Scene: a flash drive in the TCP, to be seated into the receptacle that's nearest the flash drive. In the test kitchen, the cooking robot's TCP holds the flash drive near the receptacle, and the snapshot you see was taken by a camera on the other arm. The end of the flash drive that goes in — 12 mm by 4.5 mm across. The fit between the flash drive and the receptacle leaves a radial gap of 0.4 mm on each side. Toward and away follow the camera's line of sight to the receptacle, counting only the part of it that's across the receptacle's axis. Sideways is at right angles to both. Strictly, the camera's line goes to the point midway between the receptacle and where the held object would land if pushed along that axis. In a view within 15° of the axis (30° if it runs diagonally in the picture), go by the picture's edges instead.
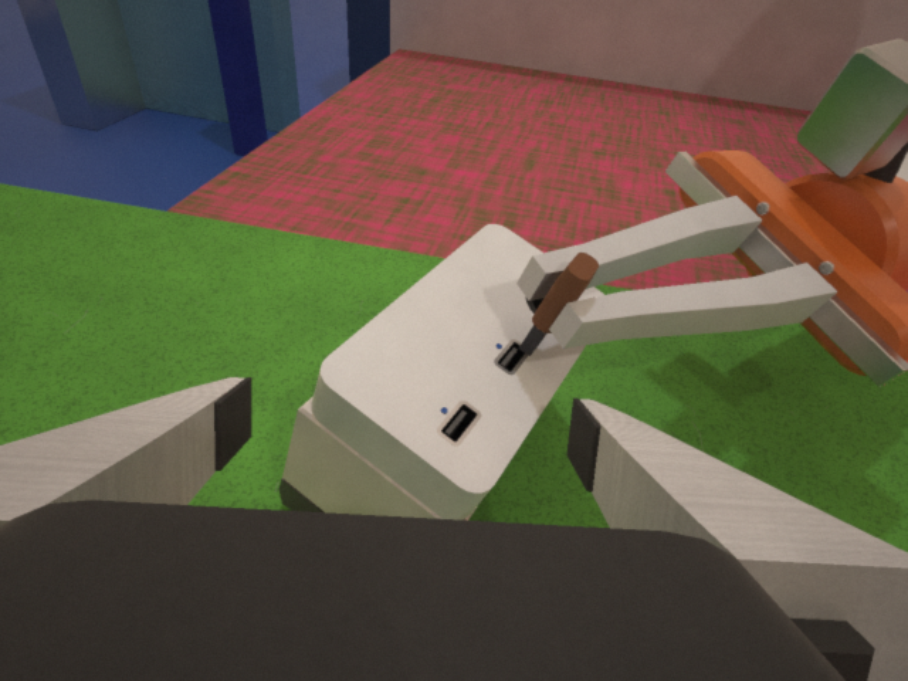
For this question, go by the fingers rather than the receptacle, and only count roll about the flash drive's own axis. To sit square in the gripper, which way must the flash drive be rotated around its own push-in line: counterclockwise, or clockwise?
It must be rotated clockwise, by 28.6 degrees.

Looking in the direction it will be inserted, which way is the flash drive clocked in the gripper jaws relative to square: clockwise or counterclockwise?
Counterclockwise

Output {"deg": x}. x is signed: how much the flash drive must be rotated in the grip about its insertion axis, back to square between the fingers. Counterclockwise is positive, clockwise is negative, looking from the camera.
{"deg": -28.6}

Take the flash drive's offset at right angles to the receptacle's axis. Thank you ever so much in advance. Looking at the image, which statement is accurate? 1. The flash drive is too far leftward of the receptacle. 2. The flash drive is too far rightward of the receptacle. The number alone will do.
2

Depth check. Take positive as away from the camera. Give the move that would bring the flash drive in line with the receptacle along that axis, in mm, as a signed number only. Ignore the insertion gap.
-6.2
